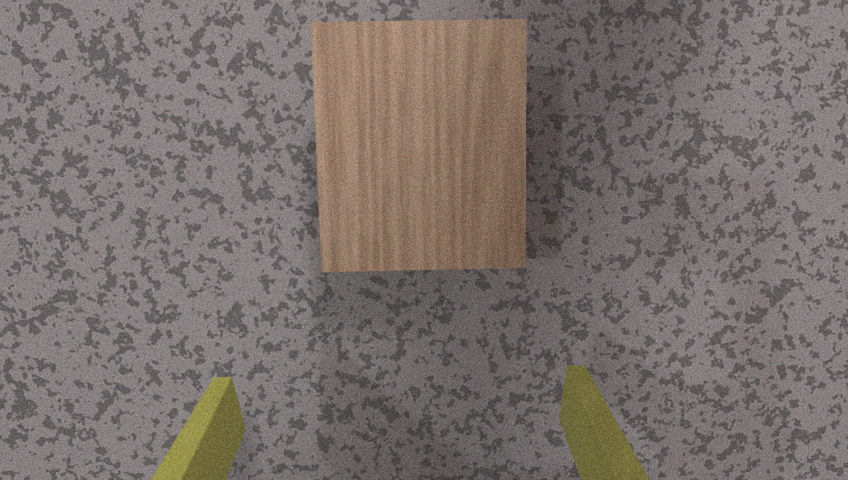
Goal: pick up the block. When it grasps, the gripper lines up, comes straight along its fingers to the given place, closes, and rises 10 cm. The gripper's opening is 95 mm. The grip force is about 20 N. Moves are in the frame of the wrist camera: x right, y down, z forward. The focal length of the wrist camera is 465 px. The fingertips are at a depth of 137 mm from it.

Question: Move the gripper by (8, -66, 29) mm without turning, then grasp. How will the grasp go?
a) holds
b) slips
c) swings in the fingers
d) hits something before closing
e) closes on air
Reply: a

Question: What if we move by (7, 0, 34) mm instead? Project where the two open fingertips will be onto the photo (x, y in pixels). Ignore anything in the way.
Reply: (296, 371) and (555, 363)

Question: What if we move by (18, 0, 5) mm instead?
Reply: (303, 398) and (614, 387)
